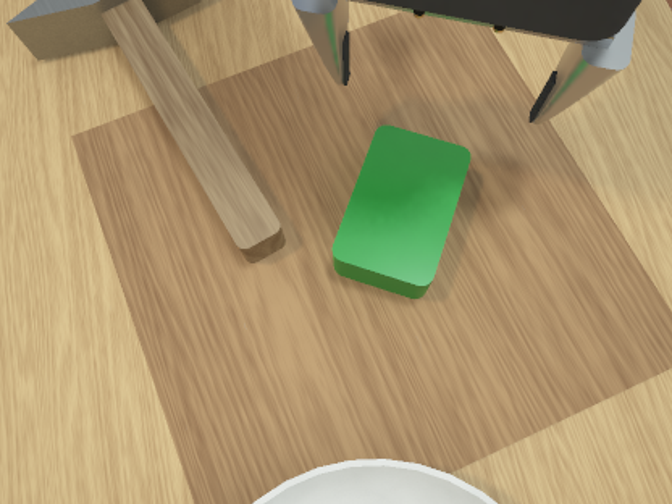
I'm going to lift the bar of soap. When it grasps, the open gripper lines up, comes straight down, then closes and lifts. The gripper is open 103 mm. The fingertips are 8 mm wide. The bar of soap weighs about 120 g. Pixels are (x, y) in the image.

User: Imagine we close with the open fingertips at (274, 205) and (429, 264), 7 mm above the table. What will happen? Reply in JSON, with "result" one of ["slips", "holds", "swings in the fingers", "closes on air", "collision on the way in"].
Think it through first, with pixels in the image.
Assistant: Way in: a finger hits the bar of soap at (436, 258).
Answer: {"result": "collision on the way in"}
